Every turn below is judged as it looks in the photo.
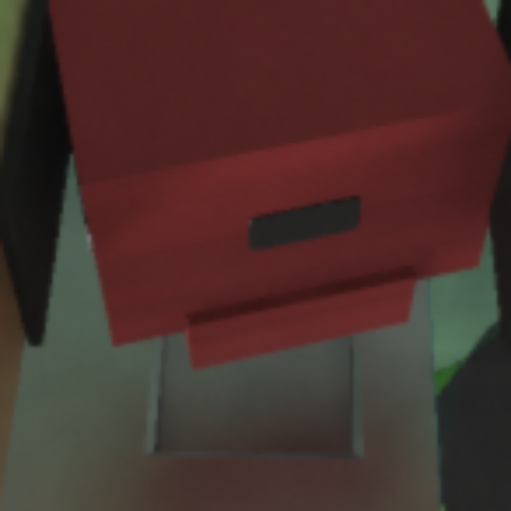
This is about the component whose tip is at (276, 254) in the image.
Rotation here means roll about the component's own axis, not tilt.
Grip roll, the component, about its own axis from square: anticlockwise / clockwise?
Anticlockwise
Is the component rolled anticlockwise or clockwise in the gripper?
Anticlockwise
